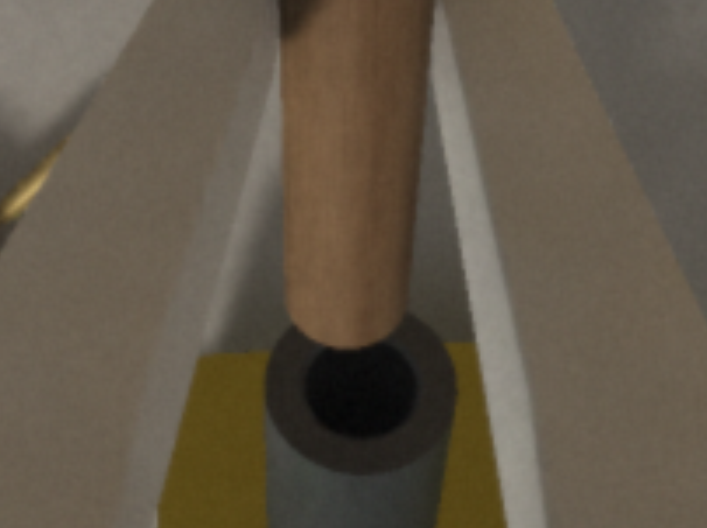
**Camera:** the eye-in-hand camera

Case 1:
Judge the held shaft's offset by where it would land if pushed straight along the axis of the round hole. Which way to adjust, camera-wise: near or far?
Far.
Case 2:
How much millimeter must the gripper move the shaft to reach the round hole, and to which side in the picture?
3 mm to the right
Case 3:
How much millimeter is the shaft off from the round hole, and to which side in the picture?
3 mm to the left
